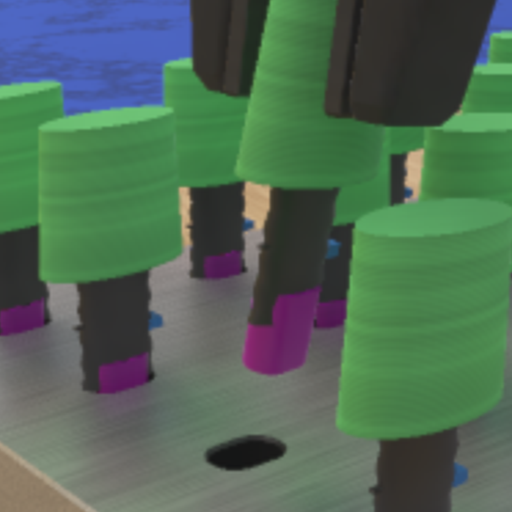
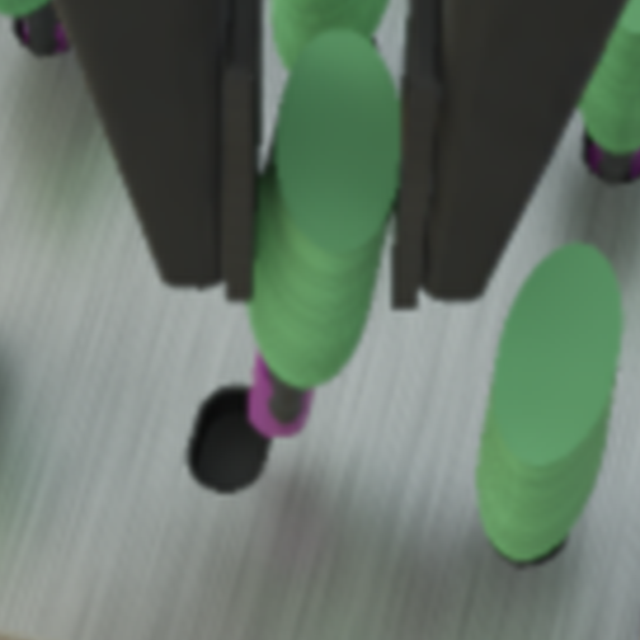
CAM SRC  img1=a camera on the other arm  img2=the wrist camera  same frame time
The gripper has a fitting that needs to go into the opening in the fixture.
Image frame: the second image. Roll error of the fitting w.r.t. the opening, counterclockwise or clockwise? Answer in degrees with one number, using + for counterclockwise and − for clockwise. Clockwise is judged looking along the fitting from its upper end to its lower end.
+12
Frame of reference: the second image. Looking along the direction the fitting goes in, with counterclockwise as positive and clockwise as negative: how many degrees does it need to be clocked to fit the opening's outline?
-12°
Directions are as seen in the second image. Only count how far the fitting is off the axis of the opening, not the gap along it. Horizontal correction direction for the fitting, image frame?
left
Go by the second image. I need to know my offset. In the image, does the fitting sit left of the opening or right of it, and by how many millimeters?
Right of it, 3.9 mm
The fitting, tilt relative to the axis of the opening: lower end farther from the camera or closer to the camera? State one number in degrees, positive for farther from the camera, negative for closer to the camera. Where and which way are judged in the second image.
-4
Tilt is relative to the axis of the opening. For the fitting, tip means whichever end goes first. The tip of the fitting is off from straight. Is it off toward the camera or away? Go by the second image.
toward
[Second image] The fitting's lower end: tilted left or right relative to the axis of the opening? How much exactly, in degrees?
8° left
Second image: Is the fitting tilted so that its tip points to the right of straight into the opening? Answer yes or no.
no
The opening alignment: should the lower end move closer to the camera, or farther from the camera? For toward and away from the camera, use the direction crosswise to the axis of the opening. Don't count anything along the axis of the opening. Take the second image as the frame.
Farther
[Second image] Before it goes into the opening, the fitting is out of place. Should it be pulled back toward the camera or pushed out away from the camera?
Pushed out
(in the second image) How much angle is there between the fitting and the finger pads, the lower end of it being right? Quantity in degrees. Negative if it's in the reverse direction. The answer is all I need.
-5
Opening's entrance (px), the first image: (245, 452)
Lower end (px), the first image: (273, 362)
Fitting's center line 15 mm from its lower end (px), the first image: (301, 214)
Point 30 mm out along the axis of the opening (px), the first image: (248, 164)
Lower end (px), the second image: (280, 395)
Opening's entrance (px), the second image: (231, 438)
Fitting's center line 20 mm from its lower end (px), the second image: (310, 262)
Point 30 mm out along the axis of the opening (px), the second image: (214, 278)
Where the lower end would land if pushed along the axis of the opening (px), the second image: (283, 451)
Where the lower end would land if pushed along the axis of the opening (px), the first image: (271, 467)
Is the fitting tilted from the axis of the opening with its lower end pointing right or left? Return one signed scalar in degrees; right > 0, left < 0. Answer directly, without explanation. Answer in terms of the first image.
-9
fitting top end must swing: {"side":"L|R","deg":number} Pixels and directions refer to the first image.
{"side":"L","deg":9}
